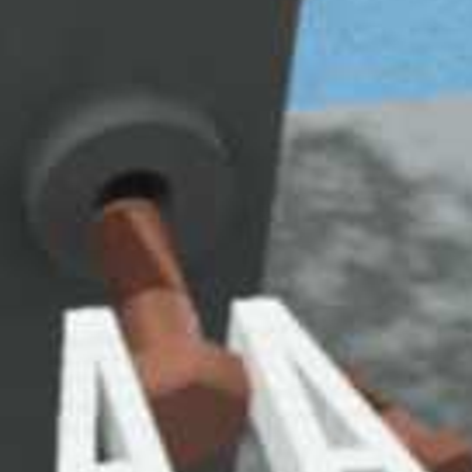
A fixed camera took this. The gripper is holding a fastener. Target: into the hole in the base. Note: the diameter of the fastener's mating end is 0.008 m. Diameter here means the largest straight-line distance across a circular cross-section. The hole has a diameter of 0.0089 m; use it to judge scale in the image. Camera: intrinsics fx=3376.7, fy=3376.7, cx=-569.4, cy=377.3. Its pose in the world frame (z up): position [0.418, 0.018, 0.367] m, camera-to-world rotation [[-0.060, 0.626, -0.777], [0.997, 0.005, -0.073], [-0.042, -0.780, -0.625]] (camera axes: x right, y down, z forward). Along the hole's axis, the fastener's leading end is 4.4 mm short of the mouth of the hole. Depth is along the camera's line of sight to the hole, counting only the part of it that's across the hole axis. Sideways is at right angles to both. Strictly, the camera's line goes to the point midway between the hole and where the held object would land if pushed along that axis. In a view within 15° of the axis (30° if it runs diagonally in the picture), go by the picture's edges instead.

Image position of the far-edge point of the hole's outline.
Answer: [144, 234]
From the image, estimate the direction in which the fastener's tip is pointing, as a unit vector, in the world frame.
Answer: [-0.99, -0.11, 0.09]
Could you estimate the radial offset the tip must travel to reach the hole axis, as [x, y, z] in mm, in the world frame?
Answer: [-0.2, 1.7, -0.3]
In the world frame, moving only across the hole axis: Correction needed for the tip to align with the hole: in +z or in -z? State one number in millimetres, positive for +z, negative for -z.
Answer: -0.3
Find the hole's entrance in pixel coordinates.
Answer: [133, 204]
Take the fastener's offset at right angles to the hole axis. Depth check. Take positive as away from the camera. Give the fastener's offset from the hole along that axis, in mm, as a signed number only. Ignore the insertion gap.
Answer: -0.9
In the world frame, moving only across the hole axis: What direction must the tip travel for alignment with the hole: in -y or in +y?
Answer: +y
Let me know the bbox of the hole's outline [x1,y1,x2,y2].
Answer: [91, 169, 175, 237]
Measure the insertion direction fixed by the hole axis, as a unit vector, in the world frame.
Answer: [-0.99, -0.11, 0.00]
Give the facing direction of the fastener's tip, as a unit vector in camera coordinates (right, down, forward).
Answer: [-0.06, -0.69, 0.72]
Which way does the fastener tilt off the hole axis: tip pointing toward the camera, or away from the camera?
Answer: Toward
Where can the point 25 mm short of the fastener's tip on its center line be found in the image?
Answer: [177, 391]
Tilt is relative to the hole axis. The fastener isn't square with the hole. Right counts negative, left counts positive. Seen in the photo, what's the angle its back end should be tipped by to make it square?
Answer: -2°
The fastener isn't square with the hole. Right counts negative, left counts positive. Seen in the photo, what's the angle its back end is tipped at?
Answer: 2°
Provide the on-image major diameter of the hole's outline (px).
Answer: 86 px
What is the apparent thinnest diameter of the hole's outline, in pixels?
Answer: 65 px
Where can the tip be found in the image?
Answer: [126, 226]
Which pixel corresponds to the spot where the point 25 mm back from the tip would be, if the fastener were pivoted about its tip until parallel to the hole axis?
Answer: [178, 374]
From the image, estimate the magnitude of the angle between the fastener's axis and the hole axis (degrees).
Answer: 5°
